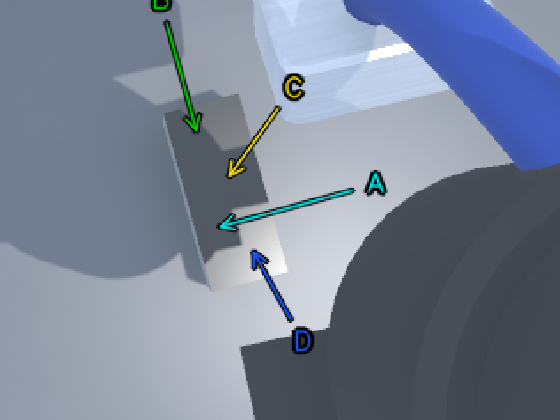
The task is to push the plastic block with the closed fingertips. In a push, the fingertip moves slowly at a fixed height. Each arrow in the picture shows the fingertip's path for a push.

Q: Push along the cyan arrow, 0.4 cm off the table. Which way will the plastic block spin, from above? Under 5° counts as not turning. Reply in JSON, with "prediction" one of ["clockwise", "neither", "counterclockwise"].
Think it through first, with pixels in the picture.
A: The push goes from (352, 190) to (220, 226).
In the picture, it goes mostly left.
The center of mass is at (222, 193).
The push's line passes below the center of mass.
Pushing left, below the center of mass, turns it clockwise.
Answer: {"prediction": "clockwise"}
